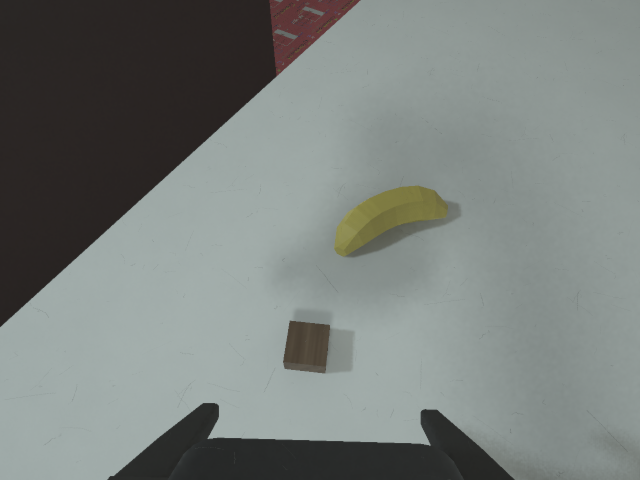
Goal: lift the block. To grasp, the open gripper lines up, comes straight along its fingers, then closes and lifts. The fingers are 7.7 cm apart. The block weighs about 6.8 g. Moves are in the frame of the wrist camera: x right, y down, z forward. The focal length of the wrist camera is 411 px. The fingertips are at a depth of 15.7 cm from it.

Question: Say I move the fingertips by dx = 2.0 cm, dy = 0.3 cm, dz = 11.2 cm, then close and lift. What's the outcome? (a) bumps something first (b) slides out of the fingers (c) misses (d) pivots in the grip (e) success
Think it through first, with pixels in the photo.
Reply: Open fingertips: (290, 344) and (408, 348)
Their height above the table: 0.9 cm
Way in: a finger hits the block at (284, 352).
Answer: a

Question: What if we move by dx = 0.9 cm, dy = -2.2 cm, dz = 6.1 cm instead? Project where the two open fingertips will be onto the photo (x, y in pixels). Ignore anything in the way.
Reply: (263, 322) and (408, 325)

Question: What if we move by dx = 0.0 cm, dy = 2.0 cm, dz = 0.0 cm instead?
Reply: (219, 464) and (420, 470)

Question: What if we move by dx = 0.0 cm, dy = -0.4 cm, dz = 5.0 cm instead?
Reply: (243, 362) and (396, 366)
